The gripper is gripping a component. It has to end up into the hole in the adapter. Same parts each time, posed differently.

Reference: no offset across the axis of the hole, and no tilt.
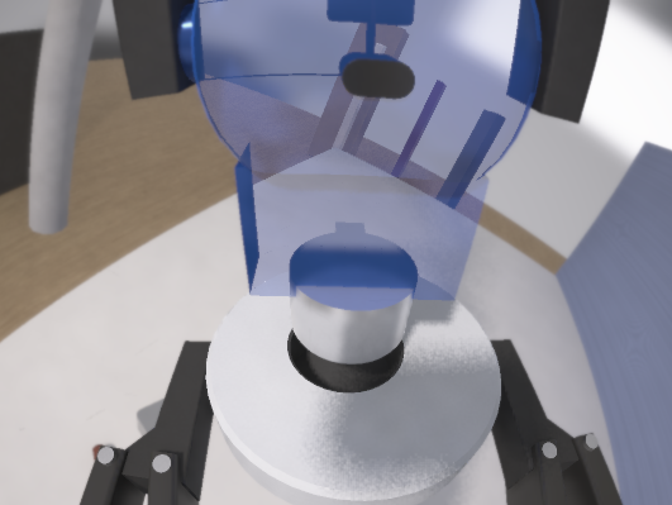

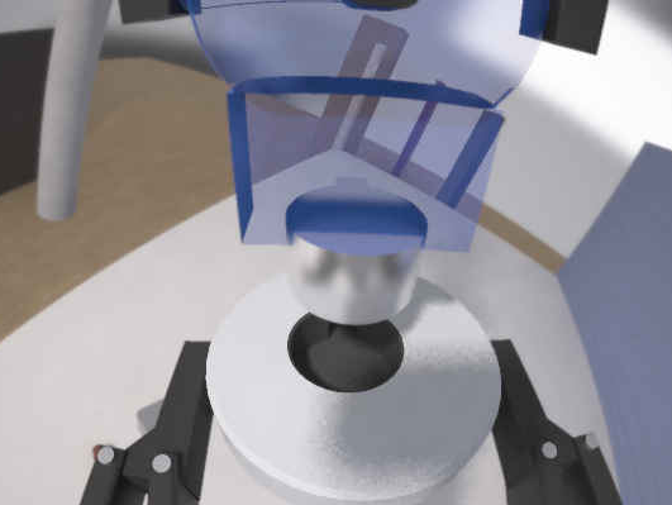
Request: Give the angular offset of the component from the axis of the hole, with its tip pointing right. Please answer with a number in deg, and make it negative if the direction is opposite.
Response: 0
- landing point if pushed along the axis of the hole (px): (345, 344)
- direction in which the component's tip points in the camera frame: [-0.01, 0.74, 0.68]

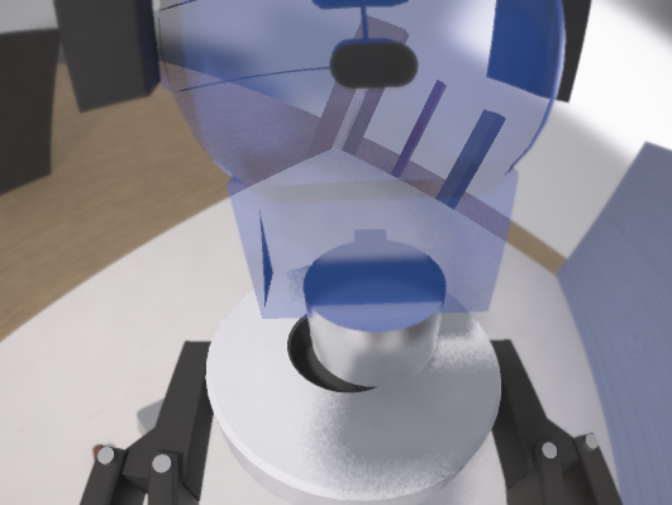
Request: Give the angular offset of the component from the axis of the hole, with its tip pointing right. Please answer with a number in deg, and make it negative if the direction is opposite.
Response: 6
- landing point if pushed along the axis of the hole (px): (368, 368)
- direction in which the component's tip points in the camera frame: [0.11, 0.73, 0.67]

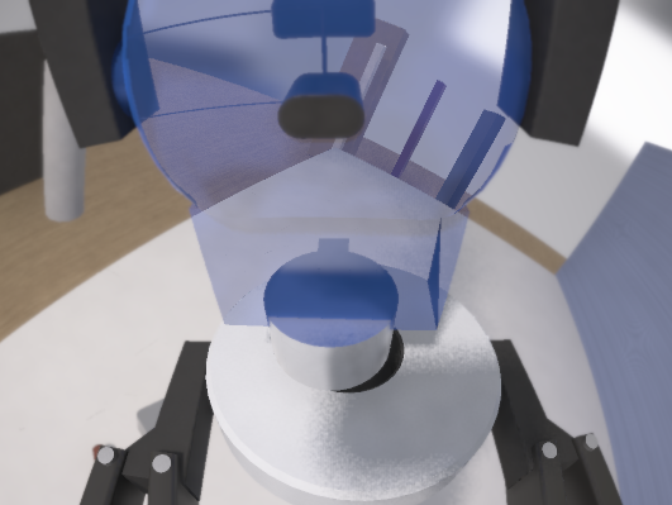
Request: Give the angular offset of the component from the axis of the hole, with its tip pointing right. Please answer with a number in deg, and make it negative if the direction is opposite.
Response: 2
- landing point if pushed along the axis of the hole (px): (330, 358)
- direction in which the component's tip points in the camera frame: [0.05, 0.68, 0.73]

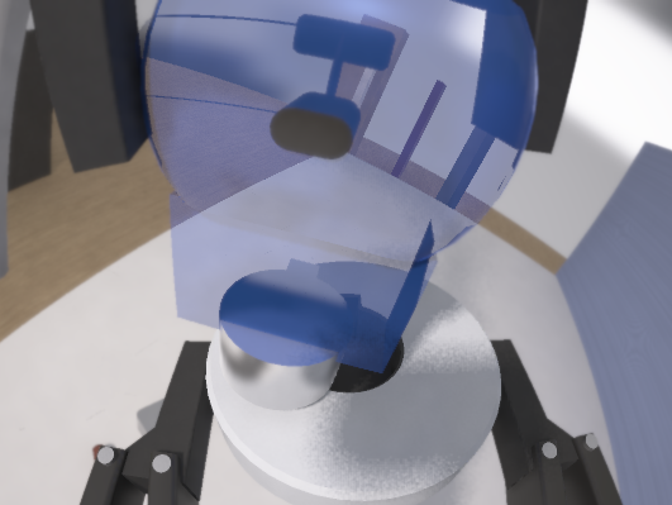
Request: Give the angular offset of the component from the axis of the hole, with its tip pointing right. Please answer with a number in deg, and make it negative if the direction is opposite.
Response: -10
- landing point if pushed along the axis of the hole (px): (278, 370)
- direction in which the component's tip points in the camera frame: [-0.18, 0.72, 0.67]

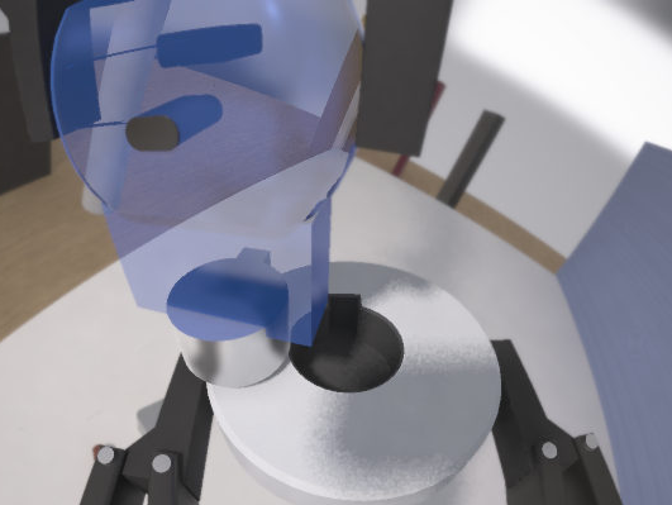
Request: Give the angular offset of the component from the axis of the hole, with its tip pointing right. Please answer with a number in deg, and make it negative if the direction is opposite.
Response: 0
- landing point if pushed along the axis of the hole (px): (237, 349)
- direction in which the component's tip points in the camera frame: [0.00, 0.74, 0.68]

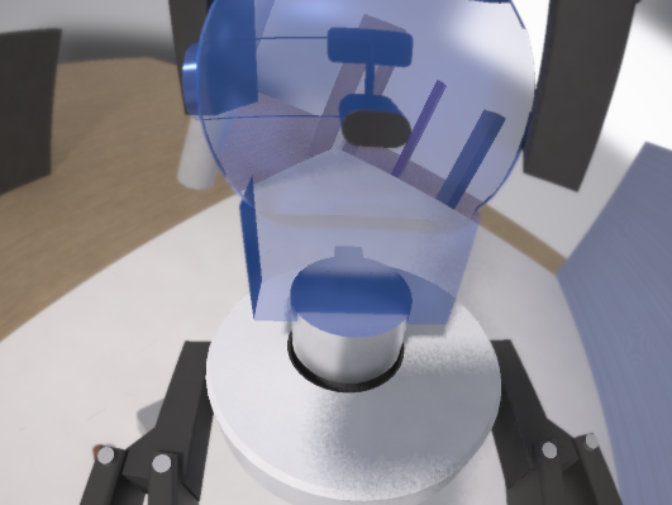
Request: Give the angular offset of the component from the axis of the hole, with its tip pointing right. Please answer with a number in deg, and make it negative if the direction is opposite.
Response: 0
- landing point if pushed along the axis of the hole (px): (346, 344)
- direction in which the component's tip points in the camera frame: [-0.01, 0.74, 0.68]

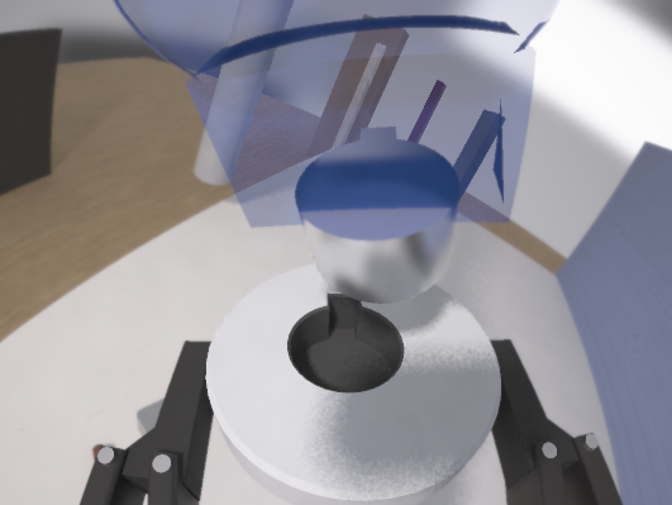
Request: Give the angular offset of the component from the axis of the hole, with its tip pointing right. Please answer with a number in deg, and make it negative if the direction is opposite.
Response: 10
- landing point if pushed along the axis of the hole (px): (366, 351)
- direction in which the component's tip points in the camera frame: [0.21, 0.56, 0.81]
